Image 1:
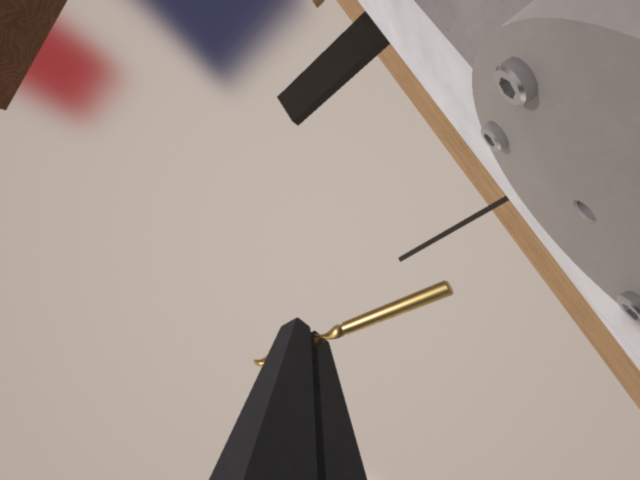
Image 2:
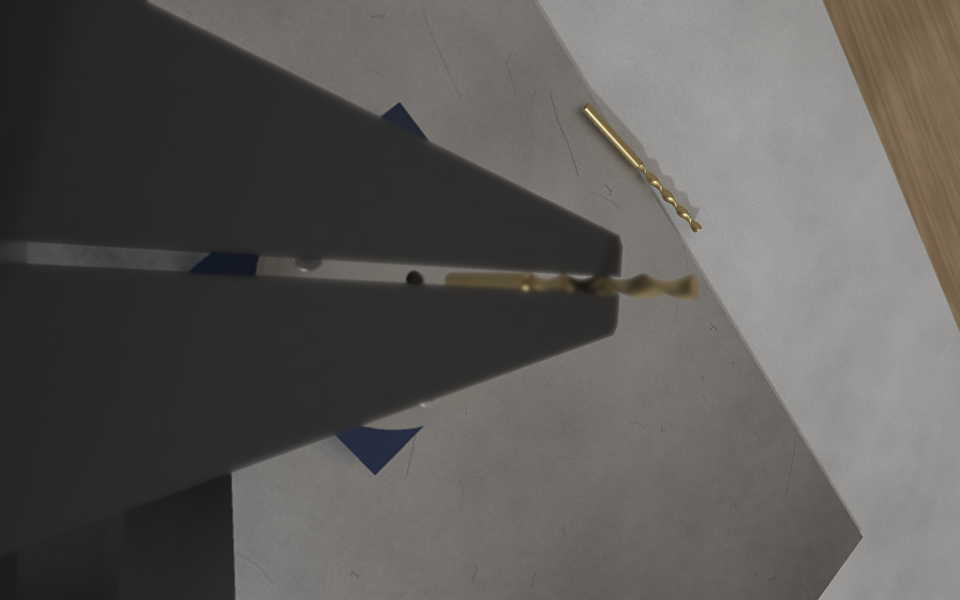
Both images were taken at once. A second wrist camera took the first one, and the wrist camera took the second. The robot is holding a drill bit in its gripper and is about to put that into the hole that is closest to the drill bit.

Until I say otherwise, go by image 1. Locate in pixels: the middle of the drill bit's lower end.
[450, 286]
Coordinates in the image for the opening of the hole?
[584, 211]
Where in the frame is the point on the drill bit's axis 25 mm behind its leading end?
[347, 327]
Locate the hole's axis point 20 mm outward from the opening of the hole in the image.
[469, 270]
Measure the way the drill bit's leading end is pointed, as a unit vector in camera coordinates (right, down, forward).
[0.75, -0.47, -0.47]
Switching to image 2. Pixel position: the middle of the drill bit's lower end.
[451, 280]
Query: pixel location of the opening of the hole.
[415, 279]
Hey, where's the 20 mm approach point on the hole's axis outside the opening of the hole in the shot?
[448, 282]
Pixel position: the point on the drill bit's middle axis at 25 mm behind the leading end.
[529, 282]
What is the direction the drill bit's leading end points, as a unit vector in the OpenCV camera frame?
[-0.53, -0.04, 0.85]
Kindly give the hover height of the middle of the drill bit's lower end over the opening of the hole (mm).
25 mm
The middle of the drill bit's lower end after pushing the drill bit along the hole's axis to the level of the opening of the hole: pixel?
[410, 277]
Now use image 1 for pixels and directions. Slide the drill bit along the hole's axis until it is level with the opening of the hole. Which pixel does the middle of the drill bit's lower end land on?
[590, 216]
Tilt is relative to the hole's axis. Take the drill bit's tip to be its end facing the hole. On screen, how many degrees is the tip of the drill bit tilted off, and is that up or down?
4.7°, down
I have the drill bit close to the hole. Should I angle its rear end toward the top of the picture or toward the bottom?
Bottom
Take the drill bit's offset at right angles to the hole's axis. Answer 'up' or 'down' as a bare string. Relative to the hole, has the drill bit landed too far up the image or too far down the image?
down
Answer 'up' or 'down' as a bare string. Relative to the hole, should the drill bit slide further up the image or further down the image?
up
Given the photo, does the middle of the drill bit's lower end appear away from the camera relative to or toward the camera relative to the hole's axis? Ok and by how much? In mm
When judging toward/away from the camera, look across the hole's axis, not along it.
Toward, 1 mm
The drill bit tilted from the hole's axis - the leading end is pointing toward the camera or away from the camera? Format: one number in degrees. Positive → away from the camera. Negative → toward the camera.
-5.6
